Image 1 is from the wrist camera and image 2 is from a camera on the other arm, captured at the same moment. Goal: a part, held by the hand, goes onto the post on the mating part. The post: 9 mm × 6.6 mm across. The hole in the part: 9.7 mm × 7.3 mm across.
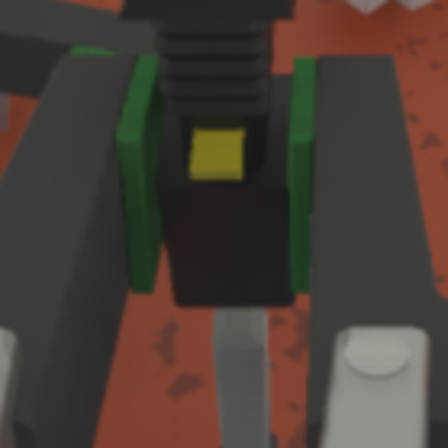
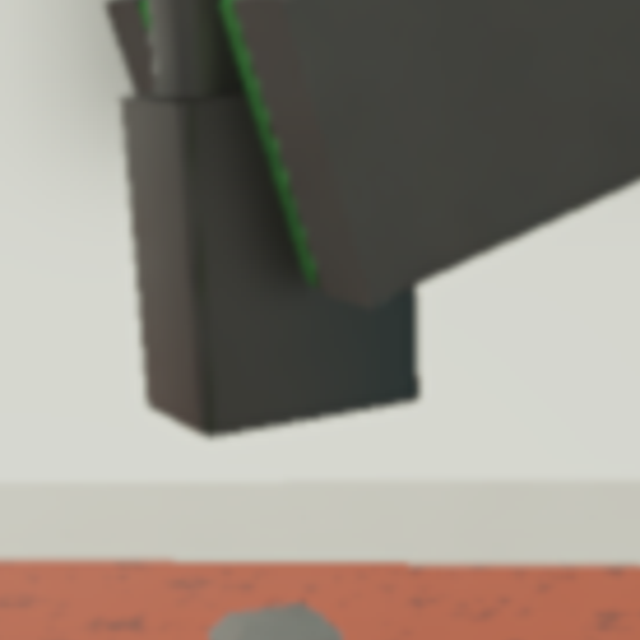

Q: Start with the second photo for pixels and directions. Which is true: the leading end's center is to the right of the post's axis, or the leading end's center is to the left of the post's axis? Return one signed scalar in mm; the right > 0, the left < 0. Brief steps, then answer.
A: Leading end at [279, 405], post at [273, 612]
Gap along the axis ≈ 15.0 mm
Pushed straight on, it lands at [286, 608]
Its miss has a component of 12.8 px to the right
Scale that way ≈ 13.5 px/mm
Offset = 12.8 / 13.5 = 0.9 mm
Final answer: 0.9

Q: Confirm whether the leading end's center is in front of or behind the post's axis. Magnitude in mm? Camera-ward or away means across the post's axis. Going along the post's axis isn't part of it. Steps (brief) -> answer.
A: The second photo: leading end at [279, 405], post at [273, 612]
The first photo: leading end at [238, 250], post at [238, 310]
Let g be the gap along the axis, d the offset away from the second photo's camera, and s the offset to the right in the second photo
s ≈ 0.9 mm
In the second photo it looks 14.7 mm out along the axis: 0.96 g + 0.27 d = 14.7
In the first photo it looks 0.4 mm across the axis (right is positive): 0.89 d - 0.46 s = 0.4
Solving: g = 15.1 mm, d = 0.9 mm
Final answer: 0.9 mm behind

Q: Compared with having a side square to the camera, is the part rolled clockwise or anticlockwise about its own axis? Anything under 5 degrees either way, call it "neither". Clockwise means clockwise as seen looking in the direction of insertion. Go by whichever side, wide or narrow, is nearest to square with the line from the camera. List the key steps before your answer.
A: Across its leading end, its midline runs from [172, 424] to [385, 387]
Square to the camera, that would run from [166, 416] to [395, 394]
So it's rolled about 21° anticlockwise
Final answer: Anticlockwise
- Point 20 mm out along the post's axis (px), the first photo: [232, 216]
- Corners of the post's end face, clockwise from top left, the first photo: [224, 289], [255, 289], [253, 332], [221, 332]
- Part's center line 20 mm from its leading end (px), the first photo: [228, 137]
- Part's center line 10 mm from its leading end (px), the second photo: [271, 261]
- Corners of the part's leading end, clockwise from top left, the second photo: [141, 408], [347, 372], [426, 402], [204, 442]
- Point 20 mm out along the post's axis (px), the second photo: [263, 337]
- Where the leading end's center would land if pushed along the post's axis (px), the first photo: [242, 319]
